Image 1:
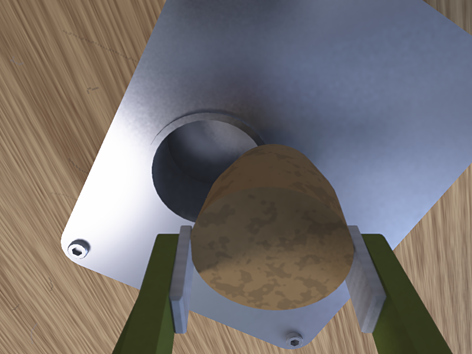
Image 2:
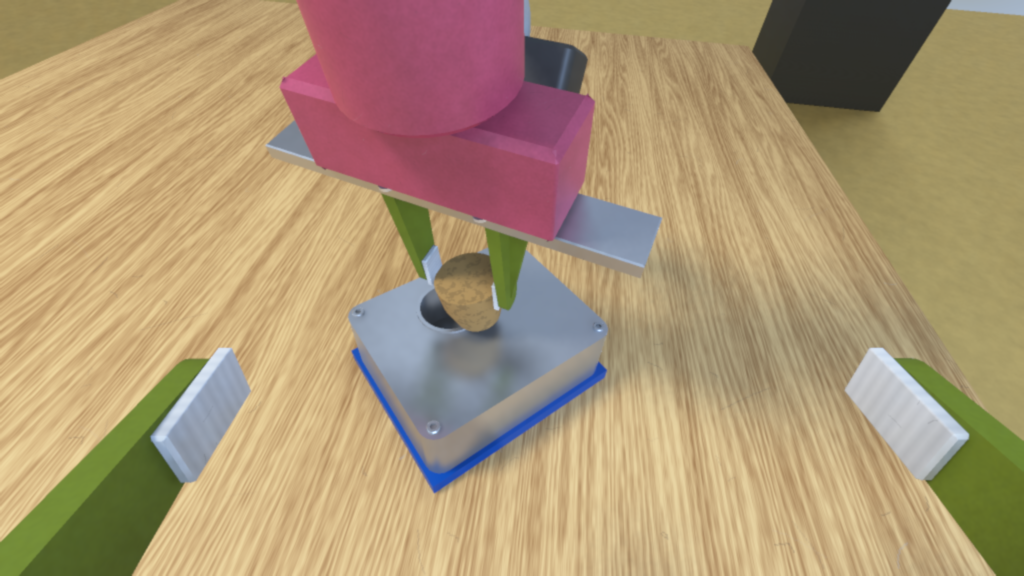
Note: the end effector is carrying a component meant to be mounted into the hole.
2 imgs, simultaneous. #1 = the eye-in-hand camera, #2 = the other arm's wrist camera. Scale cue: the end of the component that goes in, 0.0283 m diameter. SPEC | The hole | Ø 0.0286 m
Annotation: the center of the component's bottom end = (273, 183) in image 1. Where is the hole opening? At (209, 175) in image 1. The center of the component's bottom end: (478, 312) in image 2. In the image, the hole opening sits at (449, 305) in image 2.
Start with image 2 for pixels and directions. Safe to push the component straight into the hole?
Not yet. Swing the component's back end 9 deg right, pivoting on its leading end. Move the component 13.3 mm left and 8.4 mm away from the camera. Then push it straight in.
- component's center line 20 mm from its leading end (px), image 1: (270, 237)
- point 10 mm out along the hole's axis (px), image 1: (206, 194)
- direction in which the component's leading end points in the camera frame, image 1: [0.11, -0.51, 0.85]
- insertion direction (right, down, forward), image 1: [-0.01, -0.42, 0.91]
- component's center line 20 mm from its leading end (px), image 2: (470, 285)
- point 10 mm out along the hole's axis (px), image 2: (448, 291)
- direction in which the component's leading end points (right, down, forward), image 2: [0.11, 0.65, 0.75]
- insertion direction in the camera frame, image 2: [-0.05, 0.69, 0.72]
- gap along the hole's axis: 3.6 mm
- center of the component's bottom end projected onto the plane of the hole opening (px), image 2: (478, 317)
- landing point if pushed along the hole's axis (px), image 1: (271, 177)
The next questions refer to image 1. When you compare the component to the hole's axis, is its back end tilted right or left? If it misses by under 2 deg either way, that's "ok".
left
